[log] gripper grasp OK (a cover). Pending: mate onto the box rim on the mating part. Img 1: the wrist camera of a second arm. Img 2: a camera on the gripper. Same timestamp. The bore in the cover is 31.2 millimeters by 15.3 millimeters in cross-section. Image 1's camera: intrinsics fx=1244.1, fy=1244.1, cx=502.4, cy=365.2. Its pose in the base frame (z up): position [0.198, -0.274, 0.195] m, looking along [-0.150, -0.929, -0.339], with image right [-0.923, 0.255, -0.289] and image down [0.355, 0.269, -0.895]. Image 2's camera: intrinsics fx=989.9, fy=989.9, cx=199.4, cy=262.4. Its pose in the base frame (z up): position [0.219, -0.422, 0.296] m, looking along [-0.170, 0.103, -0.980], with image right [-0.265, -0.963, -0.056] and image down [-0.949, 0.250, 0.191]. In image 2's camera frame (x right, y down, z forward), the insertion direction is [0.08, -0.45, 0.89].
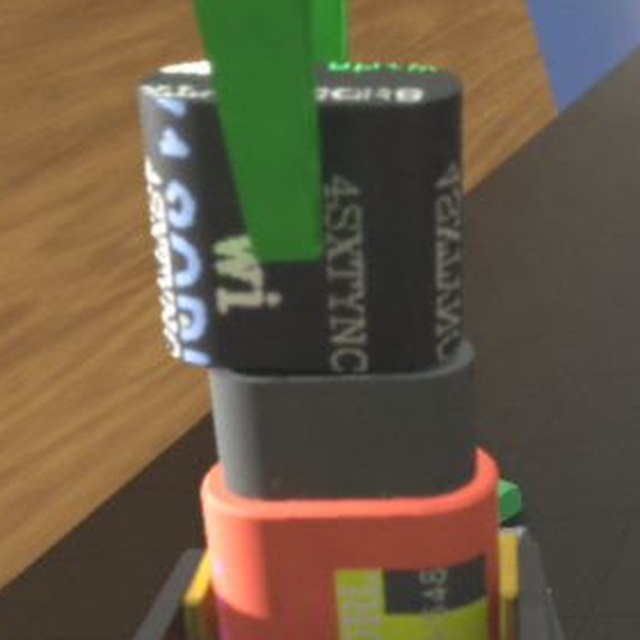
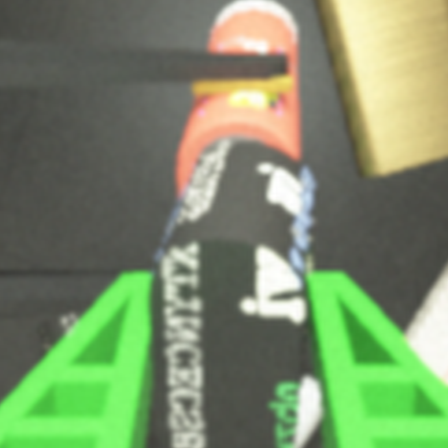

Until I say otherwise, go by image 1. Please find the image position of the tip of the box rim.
x=342, y=355

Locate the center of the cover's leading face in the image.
x=316, y=336

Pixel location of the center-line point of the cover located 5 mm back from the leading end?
x=314, y=297

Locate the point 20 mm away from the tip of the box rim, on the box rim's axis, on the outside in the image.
x=329, y=184

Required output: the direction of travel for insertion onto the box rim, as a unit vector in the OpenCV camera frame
[0.02, 0.93, 0.38]

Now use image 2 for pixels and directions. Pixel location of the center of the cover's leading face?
x=250, y=250

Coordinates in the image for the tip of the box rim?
x=233, y=264

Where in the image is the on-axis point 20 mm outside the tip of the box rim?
x=226, y=334

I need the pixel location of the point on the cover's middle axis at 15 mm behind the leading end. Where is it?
x=238, y=303

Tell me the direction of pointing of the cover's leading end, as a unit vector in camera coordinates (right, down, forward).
[0.15, -0.48, 0.87]

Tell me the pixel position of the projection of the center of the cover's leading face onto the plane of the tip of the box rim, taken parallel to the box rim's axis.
x=250, y=245

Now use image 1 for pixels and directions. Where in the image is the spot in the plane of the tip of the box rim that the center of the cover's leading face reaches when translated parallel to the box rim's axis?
x=317, y=348

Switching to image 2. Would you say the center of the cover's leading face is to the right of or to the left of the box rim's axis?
Right

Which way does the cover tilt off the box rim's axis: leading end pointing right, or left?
Right

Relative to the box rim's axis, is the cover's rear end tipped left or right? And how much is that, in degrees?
4° left

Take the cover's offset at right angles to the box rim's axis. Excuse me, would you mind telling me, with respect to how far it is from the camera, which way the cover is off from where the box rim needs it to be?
Too near the camera

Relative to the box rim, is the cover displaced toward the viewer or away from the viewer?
Toward the viewer

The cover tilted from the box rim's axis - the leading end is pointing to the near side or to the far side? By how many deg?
2° to the near side

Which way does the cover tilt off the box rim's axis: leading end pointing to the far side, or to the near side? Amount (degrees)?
2° to the near side

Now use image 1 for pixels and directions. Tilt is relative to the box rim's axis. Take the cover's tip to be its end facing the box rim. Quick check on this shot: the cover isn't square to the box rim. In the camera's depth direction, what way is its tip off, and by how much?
Away from the camera, 4°
